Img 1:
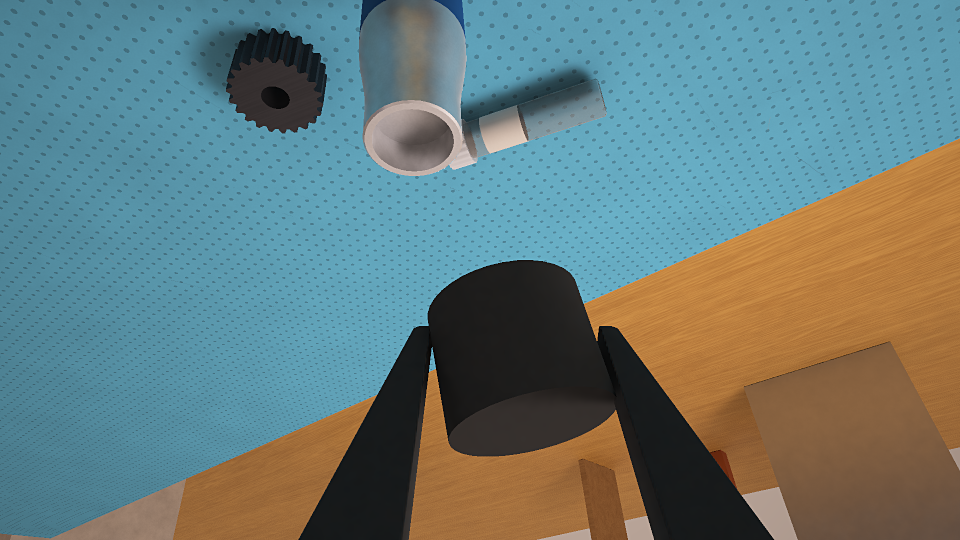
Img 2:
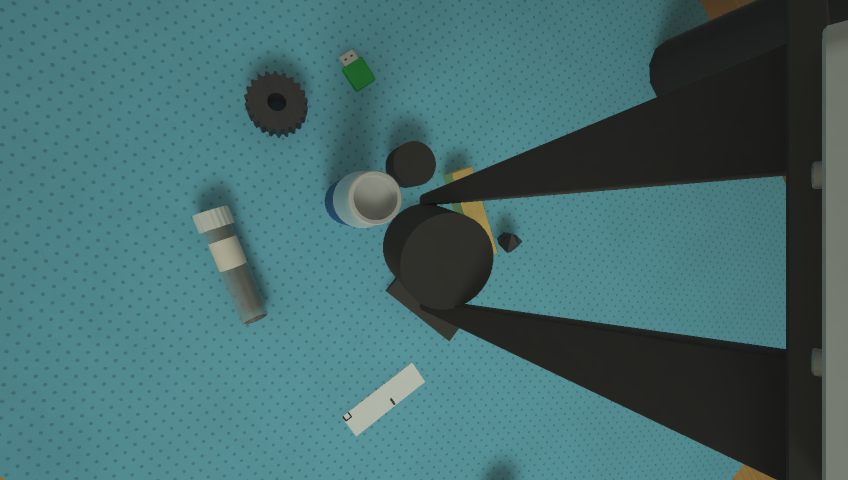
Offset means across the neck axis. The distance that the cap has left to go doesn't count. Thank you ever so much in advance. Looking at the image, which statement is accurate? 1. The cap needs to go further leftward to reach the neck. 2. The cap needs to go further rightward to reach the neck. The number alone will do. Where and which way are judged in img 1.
1

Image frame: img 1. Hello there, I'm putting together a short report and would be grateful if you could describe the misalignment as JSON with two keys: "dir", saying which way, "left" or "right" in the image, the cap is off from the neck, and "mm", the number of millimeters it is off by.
{"dir": "right", "mm": 22.8}

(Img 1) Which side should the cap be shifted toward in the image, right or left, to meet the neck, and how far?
Left, 22.8 mm

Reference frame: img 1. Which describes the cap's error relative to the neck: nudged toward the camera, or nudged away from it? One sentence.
It's nudged toward the camera.

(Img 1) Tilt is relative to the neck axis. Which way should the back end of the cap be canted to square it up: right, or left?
It should be canted left.

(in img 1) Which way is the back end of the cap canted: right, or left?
It's canted right.

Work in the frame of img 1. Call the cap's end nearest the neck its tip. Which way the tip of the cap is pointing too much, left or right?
It points too much to the left.
